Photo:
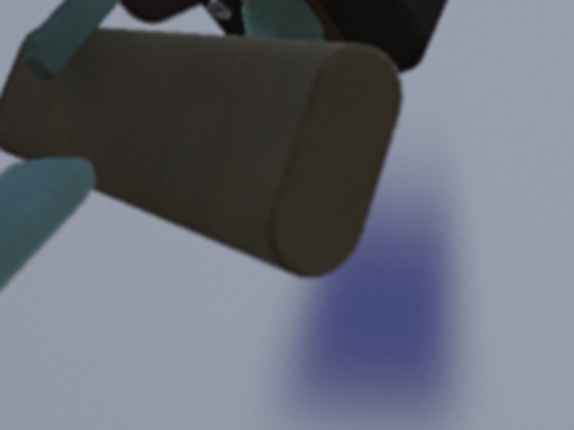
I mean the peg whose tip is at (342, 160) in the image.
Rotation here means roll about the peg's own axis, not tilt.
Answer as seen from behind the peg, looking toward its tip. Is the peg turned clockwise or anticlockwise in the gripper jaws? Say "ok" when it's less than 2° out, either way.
clockwise
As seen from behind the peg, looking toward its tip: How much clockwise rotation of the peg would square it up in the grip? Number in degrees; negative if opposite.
-28
